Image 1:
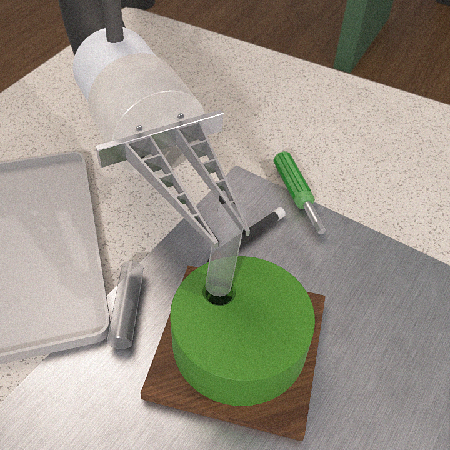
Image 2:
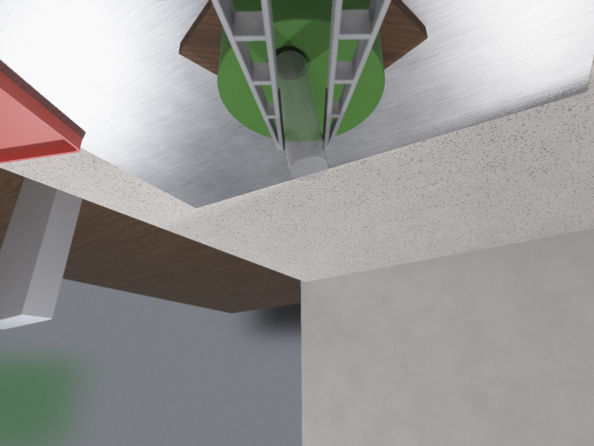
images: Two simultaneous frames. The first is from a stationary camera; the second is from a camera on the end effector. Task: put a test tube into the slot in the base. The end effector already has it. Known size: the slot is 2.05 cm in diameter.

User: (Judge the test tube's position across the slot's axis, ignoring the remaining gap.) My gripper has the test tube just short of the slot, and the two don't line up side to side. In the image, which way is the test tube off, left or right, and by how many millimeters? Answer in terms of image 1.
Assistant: Left, 1 mm
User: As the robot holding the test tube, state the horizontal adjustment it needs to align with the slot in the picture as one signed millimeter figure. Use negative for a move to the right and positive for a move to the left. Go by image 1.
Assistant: -1 mm
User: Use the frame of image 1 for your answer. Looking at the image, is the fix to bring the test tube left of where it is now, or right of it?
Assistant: The fix is to bring it right.
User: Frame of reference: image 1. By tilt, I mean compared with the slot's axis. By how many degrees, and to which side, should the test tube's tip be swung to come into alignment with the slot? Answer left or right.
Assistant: 6 degrees, right
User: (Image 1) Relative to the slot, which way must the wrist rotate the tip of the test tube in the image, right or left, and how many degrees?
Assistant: Right, 6 degrees
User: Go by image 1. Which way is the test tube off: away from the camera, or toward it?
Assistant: away
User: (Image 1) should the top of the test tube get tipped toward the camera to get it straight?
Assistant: yes
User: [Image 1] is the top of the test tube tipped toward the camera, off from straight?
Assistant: no
